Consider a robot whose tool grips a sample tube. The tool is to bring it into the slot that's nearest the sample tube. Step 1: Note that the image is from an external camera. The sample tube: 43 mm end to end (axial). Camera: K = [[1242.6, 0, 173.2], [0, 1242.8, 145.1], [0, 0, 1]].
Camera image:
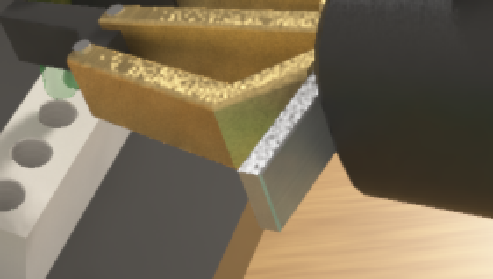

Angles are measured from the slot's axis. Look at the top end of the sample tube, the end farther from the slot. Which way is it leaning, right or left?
Left

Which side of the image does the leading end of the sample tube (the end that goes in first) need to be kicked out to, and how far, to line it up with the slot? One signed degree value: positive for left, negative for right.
7°

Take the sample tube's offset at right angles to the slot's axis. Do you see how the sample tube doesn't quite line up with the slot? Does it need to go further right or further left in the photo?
It needs to go further left.

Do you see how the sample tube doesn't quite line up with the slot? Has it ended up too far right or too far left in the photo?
It's ended up too far right.

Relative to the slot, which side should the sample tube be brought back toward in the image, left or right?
Left

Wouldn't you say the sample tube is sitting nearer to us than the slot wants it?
No

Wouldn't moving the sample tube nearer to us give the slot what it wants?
Yes
